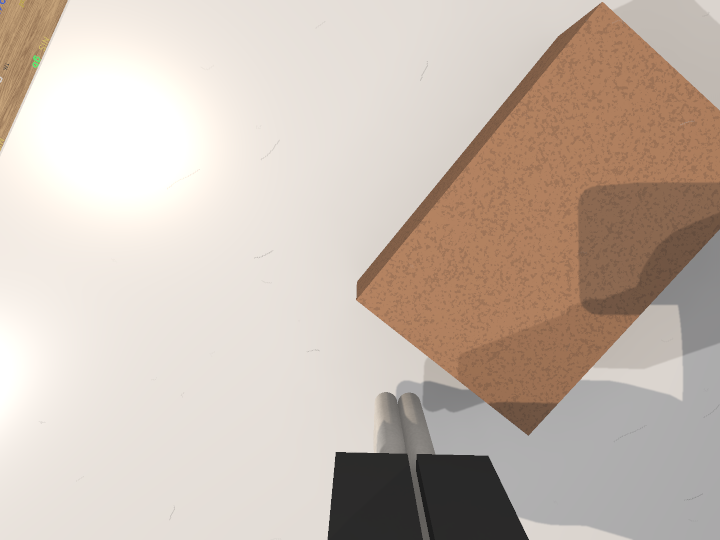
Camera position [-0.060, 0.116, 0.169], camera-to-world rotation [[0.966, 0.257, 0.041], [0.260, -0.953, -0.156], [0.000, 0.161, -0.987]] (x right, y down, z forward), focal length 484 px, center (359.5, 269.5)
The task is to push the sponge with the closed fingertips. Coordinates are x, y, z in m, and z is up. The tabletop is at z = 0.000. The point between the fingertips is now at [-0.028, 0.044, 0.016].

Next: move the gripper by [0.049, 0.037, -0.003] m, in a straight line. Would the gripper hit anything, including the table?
Yes.

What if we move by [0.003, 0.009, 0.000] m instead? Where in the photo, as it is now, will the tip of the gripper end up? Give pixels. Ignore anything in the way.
[412, 401]

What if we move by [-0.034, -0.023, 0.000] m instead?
[282, 458]
